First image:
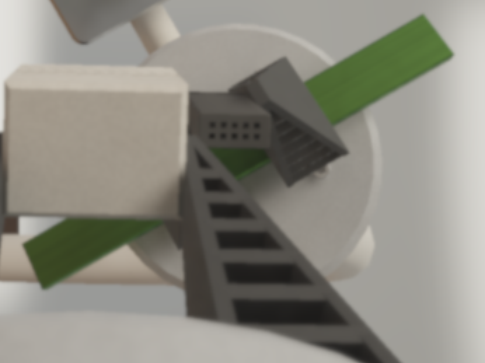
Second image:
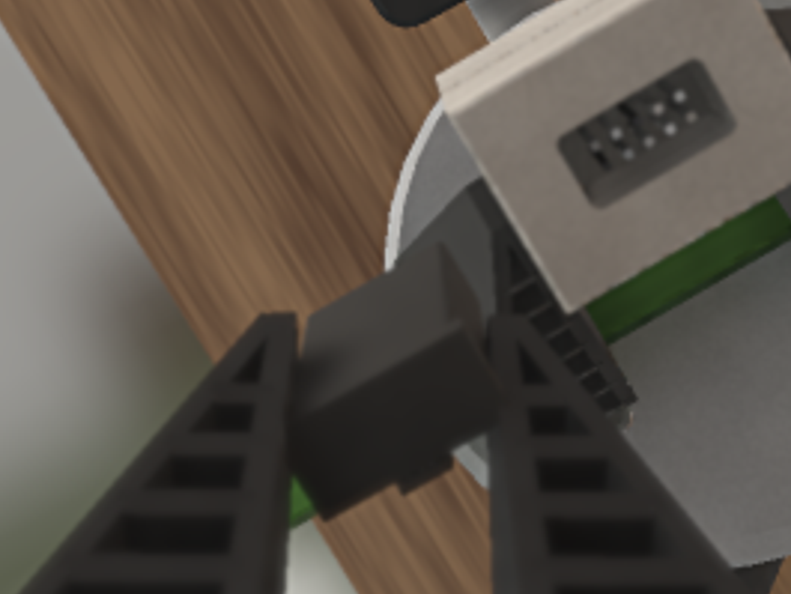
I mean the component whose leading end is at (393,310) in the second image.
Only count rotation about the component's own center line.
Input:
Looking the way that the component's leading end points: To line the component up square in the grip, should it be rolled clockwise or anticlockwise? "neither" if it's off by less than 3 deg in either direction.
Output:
Clockwise

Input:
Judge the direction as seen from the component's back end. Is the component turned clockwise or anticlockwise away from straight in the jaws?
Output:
Anticlockwise

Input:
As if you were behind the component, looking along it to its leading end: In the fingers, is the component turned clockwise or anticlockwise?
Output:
Anticlockwise
